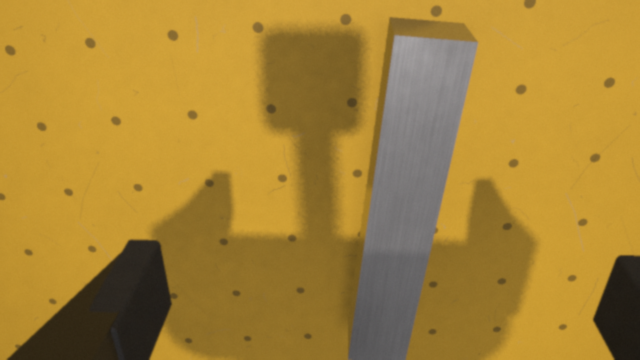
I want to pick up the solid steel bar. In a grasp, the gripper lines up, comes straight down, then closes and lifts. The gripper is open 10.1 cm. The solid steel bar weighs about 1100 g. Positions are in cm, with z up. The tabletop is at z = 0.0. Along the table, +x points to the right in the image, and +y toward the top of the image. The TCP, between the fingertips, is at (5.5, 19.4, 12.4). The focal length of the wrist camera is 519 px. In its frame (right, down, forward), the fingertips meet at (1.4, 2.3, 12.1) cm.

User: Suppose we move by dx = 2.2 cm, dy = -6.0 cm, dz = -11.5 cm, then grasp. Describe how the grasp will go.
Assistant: It's held firmly, and lifts cleanly.

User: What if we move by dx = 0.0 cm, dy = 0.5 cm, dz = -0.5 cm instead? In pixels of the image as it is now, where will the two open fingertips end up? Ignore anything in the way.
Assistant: (170, 243) and (599, 257)

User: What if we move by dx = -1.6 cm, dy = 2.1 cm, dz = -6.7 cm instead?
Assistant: (170, 84) and (482, 91)

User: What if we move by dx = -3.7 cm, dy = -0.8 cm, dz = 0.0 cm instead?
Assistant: (24, 293) and (435, 308)

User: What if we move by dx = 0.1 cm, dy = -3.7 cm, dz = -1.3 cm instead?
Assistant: (202, 338) and (550, 351)

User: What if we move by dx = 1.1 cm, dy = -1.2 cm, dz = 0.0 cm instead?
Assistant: (217, 313) and (635, 328)
